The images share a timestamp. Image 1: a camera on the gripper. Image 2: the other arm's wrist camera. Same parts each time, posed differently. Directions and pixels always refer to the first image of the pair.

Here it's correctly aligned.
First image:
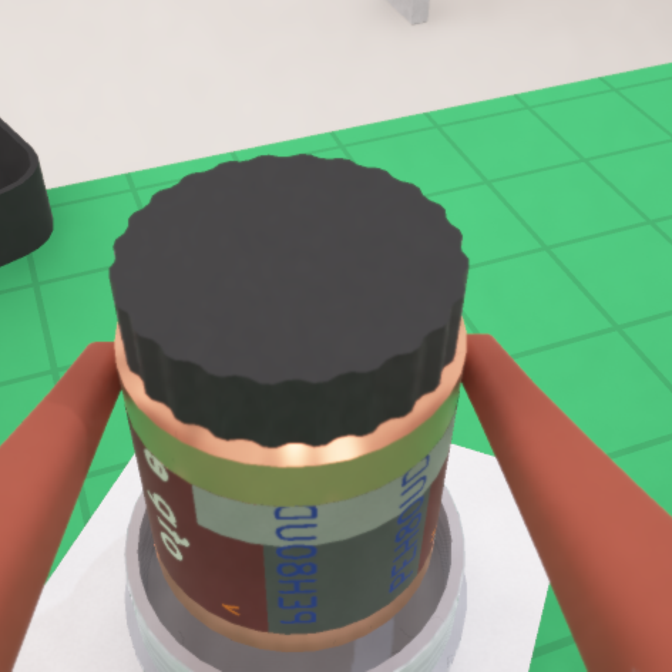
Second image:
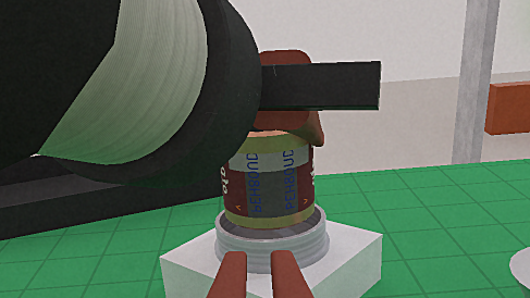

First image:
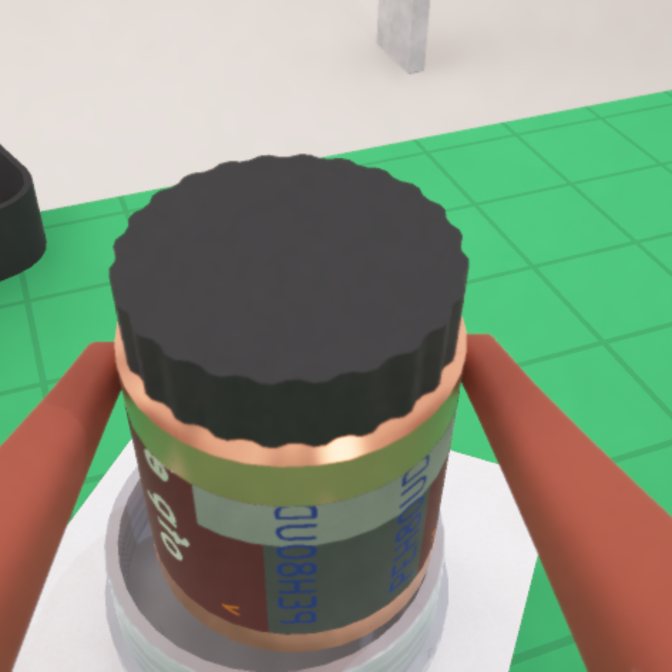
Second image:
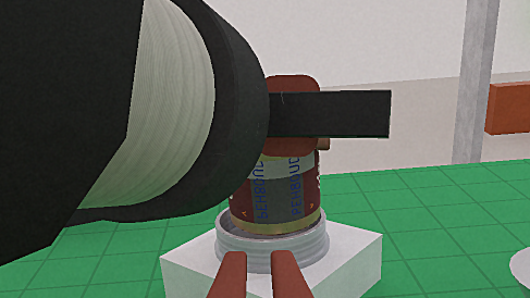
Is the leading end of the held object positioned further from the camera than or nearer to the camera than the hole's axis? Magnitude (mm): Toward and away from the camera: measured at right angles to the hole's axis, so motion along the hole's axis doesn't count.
nearer, 1.3 mm
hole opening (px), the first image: x=274, y=525
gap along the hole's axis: 1.4 mm

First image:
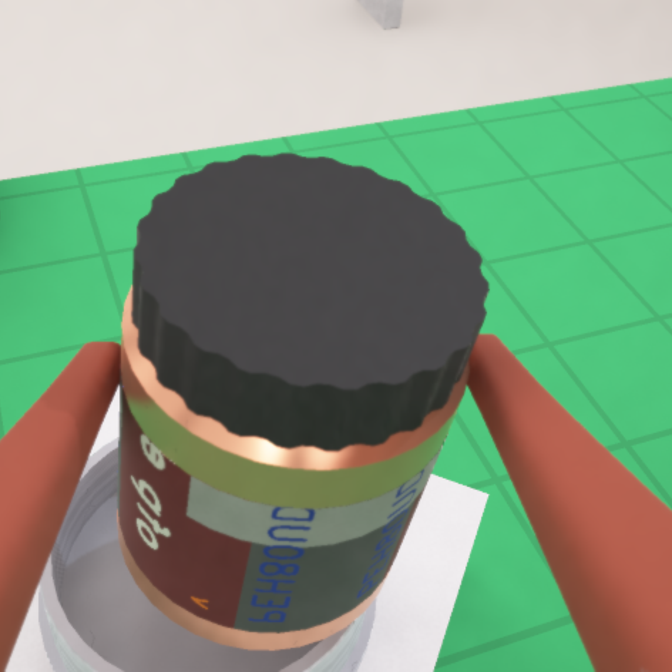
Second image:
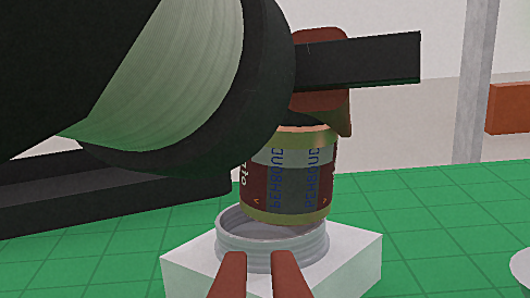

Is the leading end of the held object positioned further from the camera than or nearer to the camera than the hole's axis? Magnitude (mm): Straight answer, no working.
nearer, 1.0 mm
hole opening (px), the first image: x=208, y=537
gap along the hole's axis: 6.3 mm

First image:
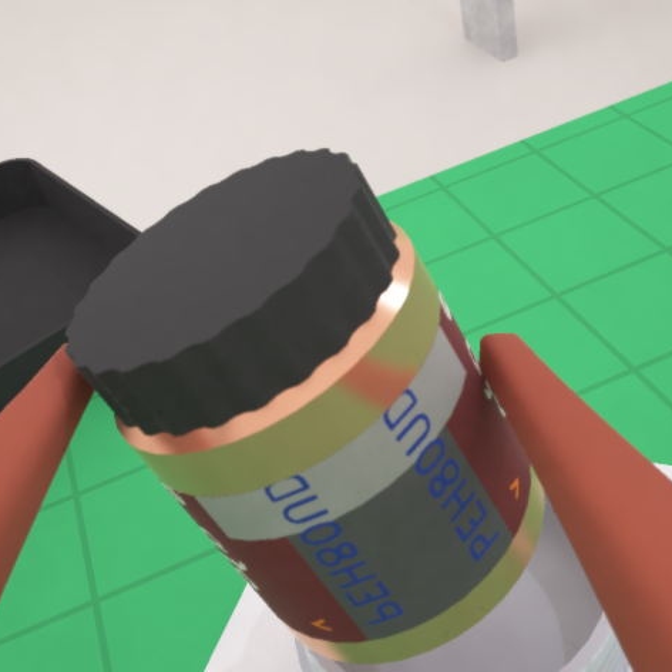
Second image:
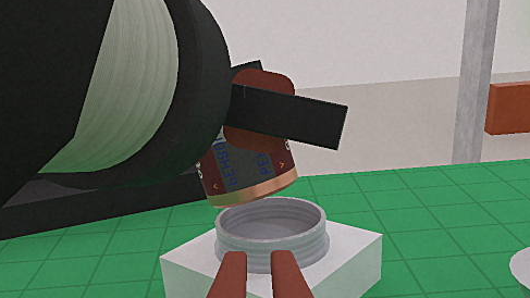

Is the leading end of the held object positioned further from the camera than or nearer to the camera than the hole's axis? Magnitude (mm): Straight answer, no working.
nearer, 6.0 mm
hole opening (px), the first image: x=447, y=558
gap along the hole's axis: 17.0 mm

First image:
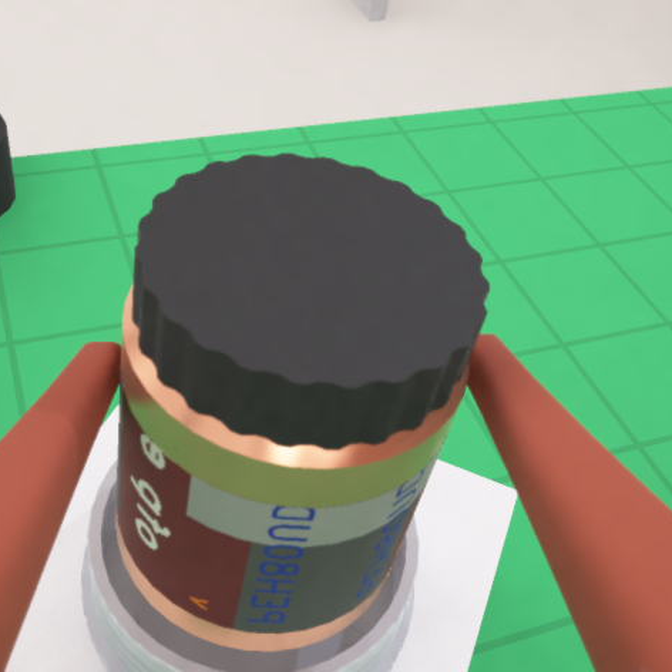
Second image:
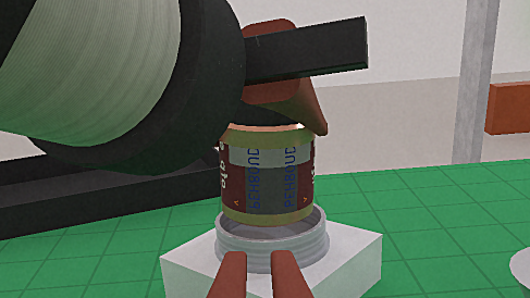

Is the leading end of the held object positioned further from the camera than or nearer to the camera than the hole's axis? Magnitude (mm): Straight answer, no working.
nearer, 3.4 mm
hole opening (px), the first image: x=255, y=525
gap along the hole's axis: 5.7 mm
